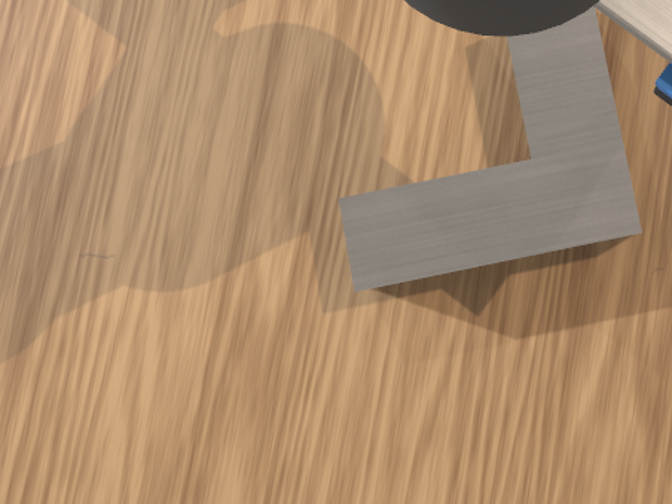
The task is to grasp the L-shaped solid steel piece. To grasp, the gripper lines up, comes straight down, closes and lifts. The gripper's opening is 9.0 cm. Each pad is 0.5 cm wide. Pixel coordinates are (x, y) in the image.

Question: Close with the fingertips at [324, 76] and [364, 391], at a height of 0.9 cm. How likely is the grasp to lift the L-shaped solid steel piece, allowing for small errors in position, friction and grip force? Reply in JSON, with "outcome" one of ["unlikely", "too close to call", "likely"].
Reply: {"outcome": "too close to call"}
